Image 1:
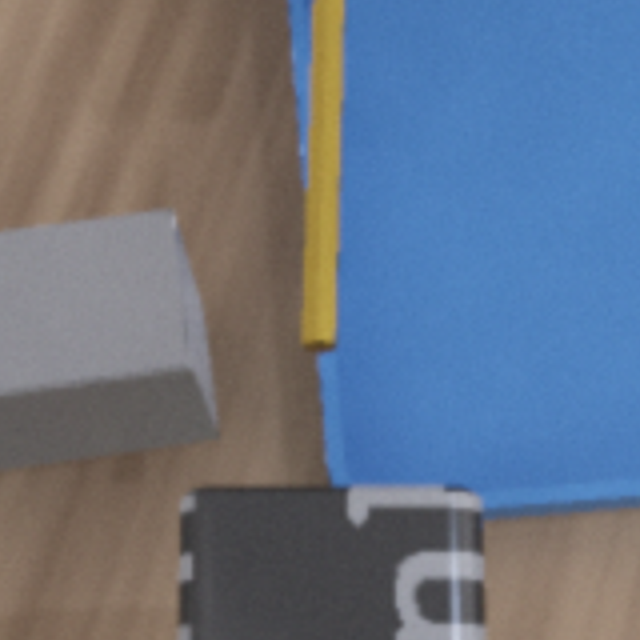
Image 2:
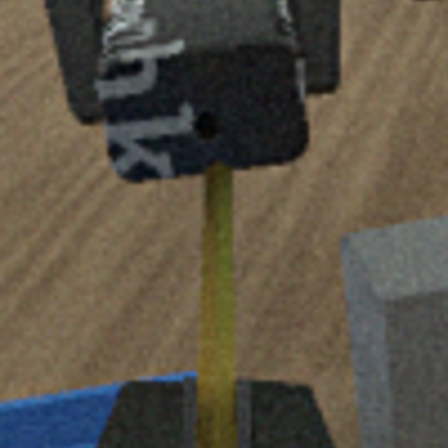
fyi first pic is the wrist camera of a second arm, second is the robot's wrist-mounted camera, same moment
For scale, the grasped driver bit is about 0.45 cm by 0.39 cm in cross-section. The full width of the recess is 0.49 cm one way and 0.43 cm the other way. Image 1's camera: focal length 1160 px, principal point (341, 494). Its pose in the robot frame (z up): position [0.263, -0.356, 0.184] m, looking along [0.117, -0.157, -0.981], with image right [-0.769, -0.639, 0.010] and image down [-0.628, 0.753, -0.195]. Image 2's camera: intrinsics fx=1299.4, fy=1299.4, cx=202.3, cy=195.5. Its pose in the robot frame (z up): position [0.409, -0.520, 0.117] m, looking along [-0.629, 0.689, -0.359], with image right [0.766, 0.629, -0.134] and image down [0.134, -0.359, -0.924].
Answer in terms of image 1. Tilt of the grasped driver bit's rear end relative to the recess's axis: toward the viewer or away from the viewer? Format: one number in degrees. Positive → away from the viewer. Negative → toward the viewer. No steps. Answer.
0
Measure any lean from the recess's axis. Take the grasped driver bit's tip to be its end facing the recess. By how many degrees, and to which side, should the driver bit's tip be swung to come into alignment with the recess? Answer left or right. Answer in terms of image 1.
2 degrees, right
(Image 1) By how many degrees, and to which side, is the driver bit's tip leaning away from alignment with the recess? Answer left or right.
2 degrees, left
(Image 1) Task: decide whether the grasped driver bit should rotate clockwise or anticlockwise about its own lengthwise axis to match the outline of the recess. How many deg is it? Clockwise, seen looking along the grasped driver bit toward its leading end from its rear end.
Unclear from this view: somewhere between 25° clockwise and 14° anticlockwise. A closer look or another angle would help.
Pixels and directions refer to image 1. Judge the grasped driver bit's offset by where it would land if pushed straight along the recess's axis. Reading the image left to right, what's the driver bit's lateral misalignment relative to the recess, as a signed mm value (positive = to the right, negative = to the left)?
-1.3 mm
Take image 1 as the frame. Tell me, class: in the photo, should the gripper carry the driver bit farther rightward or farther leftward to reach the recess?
It should carry it farther rightward.
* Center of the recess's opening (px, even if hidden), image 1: (330, 511)
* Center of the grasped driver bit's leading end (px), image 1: (319, 348)
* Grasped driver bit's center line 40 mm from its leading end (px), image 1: (328, 48)
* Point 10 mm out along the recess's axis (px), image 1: (330, 427)
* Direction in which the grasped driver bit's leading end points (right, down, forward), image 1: [-0.02, 0.97, -0.22]
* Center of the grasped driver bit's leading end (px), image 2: (218, 175)
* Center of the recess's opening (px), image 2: (207, 127)
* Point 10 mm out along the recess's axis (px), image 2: (208, 150)
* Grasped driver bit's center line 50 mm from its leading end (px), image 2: (216, 347)
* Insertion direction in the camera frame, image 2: [-0.01, -0.39, 0.92]
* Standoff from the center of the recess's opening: 19.8 mm
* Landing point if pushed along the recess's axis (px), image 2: (215, 128)
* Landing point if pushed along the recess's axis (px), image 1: (319, 511)
